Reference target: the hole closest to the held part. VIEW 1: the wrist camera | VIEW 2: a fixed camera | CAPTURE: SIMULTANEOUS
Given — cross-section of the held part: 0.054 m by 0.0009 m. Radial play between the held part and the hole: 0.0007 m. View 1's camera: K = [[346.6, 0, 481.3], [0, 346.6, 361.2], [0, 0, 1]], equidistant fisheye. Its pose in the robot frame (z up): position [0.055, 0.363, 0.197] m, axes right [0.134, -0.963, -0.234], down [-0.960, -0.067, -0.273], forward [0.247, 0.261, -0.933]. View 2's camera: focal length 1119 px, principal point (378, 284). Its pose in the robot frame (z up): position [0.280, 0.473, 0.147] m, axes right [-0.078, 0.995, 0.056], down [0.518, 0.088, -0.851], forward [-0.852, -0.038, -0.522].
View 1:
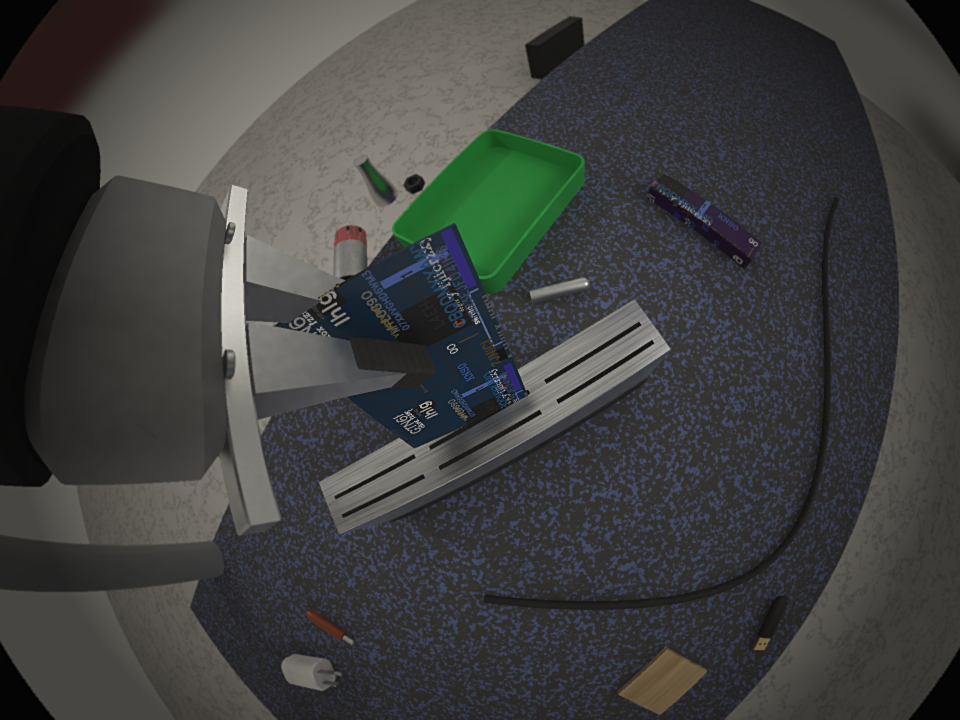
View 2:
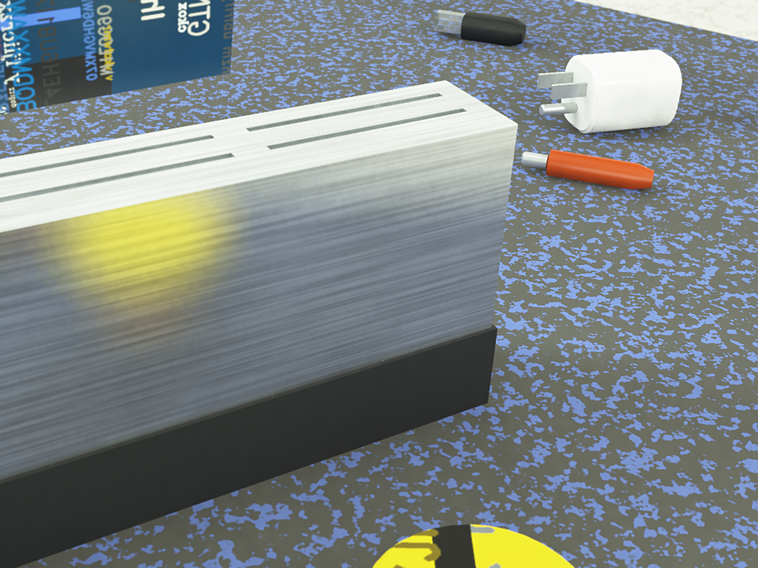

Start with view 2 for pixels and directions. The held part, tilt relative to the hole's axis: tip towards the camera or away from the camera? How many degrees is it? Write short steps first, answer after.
If it were straight, the held part would be seen about 68° from end-on
It's seen about 51° from end-on
Its back end leans 68 - 51 = 17° towards the camera, so its tip points away from the camera
=> away, 17°
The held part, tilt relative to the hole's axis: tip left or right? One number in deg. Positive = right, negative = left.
-1
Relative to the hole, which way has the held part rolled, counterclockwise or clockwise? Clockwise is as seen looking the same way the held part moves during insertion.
clockwise
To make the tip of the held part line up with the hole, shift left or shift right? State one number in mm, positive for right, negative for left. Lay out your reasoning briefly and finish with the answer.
Tip at (107, 94), hole at (115, 177)
Gap along the axis ≈ 17.8 mm
Pushed straight in, it lands at (113, 171)
Its miss has a component of 1.6 px left
Scale that way ≈ 4.77 px/mm
Offset = 1.6 / 4.77 = 0.3 mm
=> 0.3
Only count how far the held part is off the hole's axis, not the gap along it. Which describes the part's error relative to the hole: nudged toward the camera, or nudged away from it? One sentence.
It's nudged away from the camera.
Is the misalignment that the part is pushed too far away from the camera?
Yes
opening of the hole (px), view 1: (478, 420)
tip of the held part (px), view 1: (469, 422)
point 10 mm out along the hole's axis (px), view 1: (472, 418)
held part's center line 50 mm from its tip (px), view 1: (417, 358)
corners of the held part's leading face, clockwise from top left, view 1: (416, 445), (524, 395), (525, 397), (417, 447)
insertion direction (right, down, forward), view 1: [0.23, 0.27, 0.93]
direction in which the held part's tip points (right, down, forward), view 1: [0.29, 0.53, 0.79]
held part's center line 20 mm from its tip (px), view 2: (103, 14)
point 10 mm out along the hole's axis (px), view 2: (112, 134)
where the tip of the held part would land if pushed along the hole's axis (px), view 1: (479, 426)
